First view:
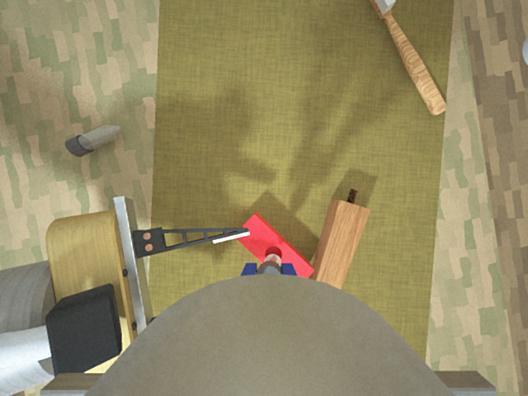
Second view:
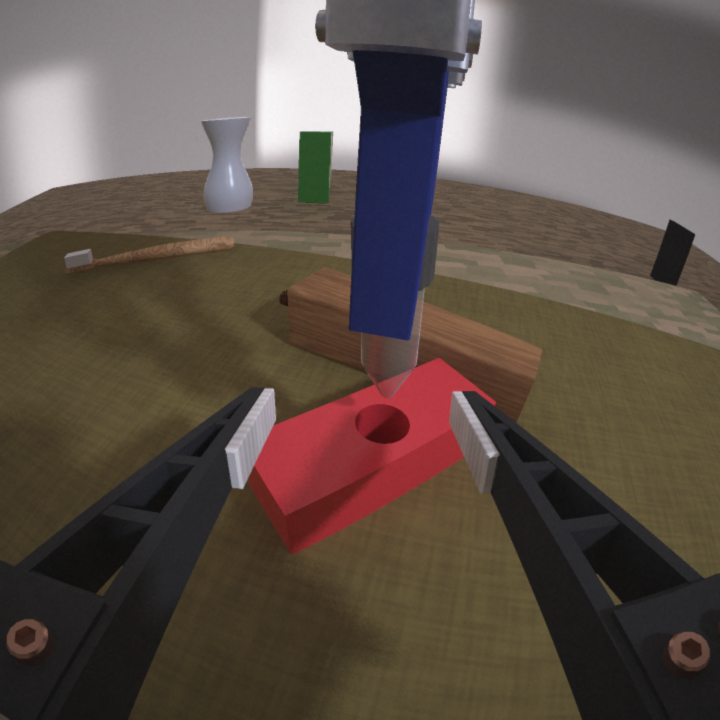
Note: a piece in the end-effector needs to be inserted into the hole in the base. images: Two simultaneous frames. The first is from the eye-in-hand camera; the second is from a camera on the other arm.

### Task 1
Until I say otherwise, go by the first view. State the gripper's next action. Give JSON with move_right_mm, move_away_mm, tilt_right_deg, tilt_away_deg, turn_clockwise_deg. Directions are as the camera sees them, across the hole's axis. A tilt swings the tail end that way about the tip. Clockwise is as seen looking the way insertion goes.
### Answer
{"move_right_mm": 0.0, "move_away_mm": 0.0, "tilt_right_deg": 5, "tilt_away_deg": 4, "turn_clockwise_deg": 0}
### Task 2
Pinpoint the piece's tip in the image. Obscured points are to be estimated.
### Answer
(274, 258)
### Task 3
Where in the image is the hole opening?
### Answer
(273, 254)
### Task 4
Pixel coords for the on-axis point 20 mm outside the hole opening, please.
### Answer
(274, 261)
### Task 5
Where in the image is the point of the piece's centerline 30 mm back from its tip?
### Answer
(271, 269)
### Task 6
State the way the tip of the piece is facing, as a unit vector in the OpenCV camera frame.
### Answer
[0.09, 0.03, 1.00]
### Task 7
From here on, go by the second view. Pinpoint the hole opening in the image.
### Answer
(382, 423)
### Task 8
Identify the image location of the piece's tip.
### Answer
(387, 393)
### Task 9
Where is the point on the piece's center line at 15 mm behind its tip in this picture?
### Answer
(389, 353)
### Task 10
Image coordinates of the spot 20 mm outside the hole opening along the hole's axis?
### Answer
(390, 371)
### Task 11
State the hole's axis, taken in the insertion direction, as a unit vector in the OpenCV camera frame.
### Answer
[-0.07, 0.80, 0.60]
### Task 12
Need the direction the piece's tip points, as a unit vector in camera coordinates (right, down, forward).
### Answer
[0.01, 0.75, 0.67]
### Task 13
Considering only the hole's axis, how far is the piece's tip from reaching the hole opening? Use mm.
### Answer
11.9 mm
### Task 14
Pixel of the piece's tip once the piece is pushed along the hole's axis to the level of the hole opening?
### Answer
(382, 422)
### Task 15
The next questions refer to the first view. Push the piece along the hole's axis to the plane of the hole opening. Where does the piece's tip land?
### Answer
(273, 254)
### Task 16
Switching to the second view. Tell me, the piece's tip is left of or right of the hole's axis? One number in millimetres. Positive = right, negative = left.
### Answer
0.0
